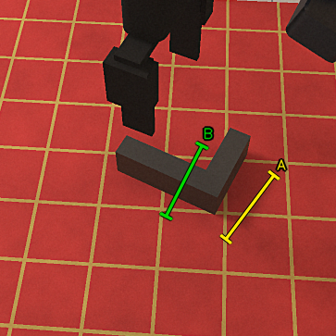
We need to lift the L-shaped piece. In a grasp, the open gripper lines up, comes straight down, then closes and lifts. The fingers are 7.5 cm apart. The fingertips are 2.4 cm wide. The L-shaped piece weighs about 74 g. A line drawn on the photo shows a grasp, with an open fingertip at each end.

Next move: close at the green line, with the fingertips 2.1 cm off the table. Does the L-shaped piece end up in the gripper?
Yes
